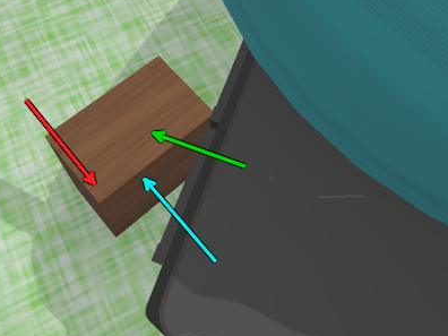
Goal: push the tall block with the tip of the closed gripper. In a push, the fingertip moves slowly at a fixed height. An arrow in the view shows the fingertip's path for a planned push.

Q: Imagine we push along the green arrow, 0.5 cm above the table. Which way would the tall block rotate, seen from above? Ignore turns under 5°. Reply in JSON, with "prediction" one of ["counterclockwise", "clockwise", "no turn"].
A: {"prediction": "counterclockwise"}
